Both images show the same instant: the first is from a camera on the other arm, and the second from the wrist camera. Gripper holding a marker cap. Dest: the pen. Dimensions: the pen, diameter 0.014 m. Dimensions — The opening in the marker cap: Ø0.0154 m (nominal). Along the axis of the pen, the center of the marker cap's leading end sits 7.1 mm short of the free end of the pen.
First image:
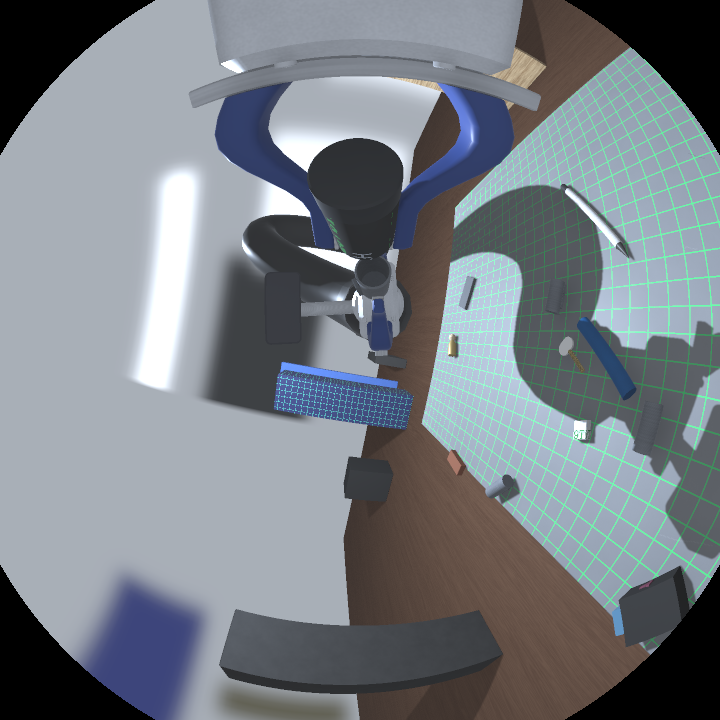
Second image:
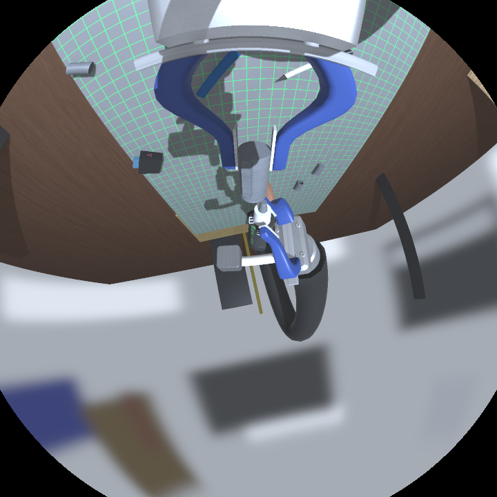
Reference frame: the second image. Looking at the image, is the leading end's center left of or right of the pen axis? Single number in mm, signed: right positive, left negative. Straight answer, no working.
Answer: -7.4

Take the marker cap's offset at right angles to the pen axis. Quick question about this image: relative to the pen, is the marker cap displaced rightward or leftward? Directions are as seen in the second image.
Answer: It's displaced leftward.

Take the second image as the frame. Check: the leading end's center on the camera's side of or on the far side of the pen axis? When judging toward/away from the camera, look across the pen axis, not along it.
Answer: Far side

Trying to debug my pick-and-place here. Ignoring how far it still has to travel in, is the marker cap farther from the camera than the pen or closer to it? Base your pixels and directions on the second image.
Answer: Farther
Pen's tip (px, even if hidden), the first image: [367, 251]
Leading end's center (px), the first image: [372, 271]
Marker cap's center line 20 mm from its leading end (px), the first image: [373, 280]
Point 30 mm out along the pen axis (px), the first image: [370, 268]
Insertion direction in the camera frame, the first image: [-0.08, 0.09, -0.99]
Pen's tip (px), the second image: [263, 202]
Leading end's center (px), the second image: [253, 193]
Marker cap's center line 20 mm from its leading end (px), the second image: [253, 171]
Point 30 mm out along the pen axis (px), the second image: [266, 169]
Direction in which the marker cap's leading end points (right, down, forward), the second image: [0.01, 0.40, 0.92]
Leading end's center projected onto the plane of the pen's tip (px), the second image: [253, 199]
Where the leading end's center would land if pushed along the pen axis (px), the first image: [372, 267]
